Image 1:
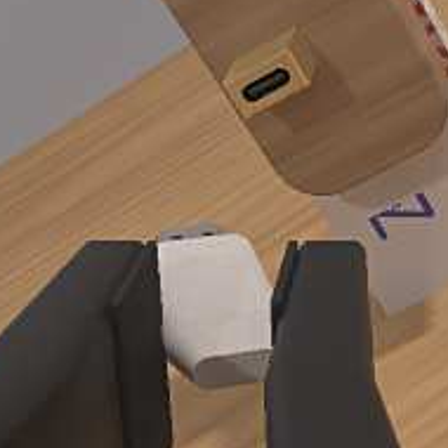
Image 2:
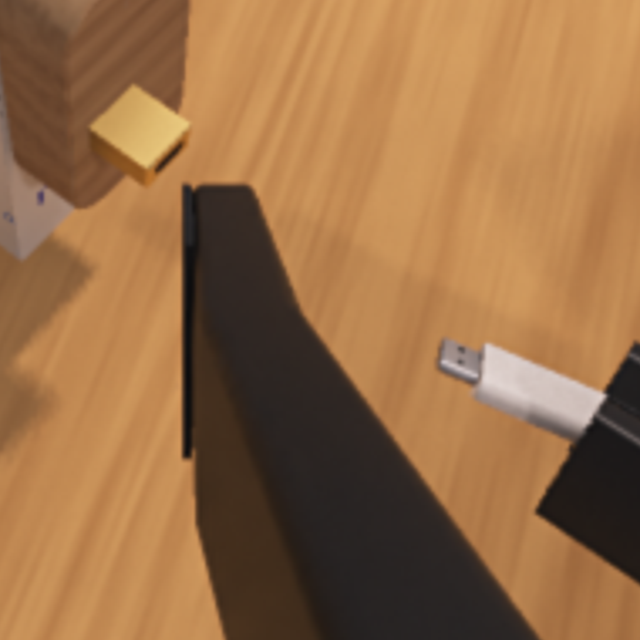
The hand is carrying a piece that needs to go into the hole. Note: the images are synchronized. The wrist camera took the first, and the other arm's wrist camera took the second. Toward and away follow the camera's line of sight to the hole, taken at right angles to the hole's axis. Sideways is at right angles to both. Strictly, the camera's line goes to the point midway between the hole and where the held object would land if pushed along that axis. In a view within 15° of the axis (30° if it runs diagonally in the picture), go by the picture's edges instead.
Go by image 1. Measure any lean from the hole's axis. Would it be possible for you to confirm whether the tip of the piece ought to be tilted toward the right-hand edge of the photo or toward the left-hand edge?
It ought to be tilted toward the right-hand edge.

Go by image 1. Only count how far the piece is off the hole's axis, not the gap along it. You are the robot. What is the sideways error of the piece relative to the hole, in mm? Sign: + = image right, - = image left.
-2.2 mm

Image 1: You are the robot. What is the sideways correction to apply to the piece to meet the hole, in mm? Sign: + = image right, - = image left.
+2.2 mm

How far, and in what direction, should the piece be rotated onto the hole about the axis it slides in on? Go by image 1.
29 degrees counterclockwise

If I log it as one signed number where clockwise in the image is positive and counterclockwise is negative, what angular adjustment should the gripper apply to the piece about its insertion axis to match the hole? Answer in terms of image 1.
-29°

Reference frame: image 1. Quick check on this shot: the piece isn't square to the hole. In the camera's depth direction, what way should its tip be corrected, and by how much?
Toward the camera, 10°

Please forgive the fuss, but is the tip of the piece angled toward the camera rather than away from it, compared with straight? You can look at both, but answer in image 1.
No

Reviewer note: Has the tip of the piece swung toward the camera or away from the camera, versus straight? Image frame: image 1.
The tip has swung 10° away from the camera.
